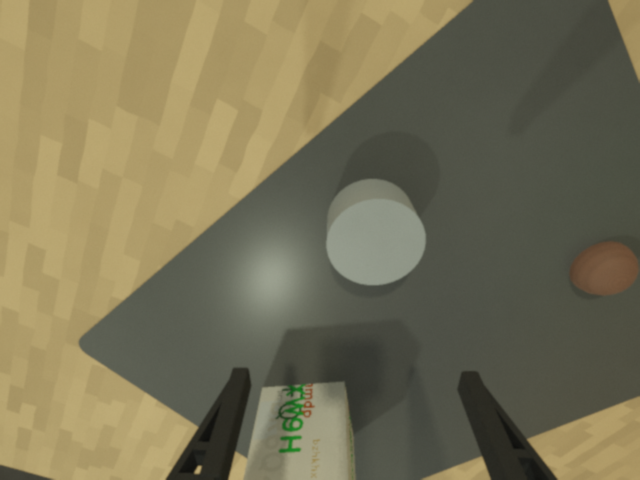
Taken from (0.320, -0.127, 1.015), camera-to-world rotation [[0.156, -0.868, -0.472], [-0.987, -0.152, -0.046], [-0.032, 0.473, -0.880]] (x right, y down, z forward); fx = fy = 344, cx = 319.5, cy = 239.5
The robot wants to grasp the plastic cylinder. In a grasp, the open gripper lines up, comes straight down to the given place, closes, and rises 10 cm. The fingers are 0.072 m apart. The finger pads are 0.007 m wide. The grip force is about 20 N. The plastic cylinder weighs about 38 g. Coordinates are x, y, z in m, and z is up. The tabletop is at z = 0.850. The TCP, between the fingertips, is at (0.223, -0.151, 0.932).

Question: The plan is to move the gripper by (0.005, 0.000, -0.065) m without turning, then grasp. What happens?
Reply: A finger catches its edge, and pushes it aside.

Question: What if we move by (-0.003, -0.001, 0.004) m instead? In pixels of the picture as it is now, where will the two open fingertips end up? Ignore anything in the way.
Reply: (249, 390) and (461, 394)

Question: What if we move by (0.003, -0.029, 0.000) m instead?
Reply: (335, 381) and (545, 385)

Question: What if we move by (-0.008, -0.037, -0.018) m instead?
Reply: (346, 365) and (524, 367)

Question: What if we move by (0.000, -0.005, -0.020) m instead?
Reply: (272, 337) and (453, 340)

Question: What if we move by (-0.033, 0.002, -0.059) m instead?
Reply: (265, 328) and (398, 330)

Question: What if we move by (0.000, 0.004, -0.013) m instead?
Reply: (248, 346) and (438, 349)

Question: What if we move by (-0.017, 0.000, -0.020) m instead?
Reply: (258, 364) and (428, 366)

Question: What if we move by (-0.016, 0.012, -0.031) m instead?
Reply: (236, 341) and (397, 343)
